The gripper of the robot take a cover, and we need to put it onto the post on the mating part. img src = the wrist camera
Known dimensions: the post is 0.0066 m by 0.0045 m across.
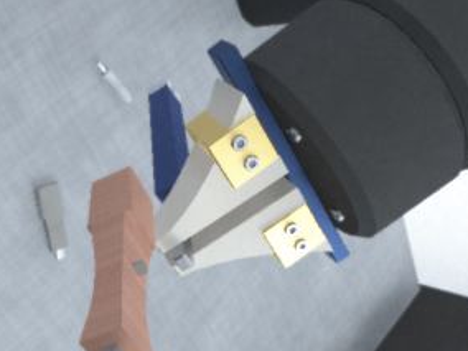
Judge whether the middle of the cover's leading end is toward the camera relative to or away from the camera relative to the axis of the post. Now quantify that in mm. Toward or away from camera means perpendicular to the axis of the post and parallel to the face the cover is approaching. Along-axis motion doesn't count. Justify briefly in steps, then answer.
Leading end at [122, 193], post at [183, 264]
Gap along the axis ≈ 0.9 mm
Pushed straight on, it lands at [122, 191]
Its miss has a component of 75.9 px toward the camera
Scale that way ≈ 2.63 px/mm
Offset = 75.9 / 2.63 = 28.9 mm
=> Toward, 28.9 mm
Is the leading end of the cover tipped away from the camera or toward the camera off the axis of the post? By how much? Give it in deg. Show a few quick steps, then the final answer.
Leading end at [122, 193]
50 mm back along its center line: [119, 321]
If it were straight, that would be at [121, 319]
The difference has a component of 1.8 px away from the camera
At about 3.2 px/mm, that's 1.8 / 3.2 = 0.6 mm
Its tail end leans asin(0.6 / 50) = 1° that way, so its leading end points toward the camera
=> Toward, 1 deg
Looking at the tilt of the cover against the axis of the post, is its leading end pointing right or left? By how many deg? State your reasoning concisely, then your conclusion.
Leading end at [122, 193]
50 mm back along its center line: [119, 321]
If it were straight, that would be at [121, 319]
The difference has a component of 1.7 px left
At about 4.54 px/mm, that's 1.7 / 4.54 = 0.4 mm
Its tail end leans asin(0.4 / 50) = 0° that way
=> 0 deg
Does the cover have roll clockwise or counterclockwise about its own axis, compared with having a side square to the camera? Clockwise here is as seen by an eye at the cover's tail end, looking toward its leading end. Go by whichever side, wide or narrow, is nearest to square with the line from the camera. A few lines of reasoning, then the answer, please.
Across its leading end, its midline runs from [103, 201] to [142, 184]
Square to the camera, that would run from [100, 192] to [144, 193]
So it's rolled about 29° counterclockwise
=> Counterclockwise
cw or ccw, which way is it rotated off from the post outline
cw
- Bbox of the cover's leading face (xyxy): [90, 164, 154, 219]
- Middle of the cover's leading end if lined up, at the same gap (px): [183, 265]
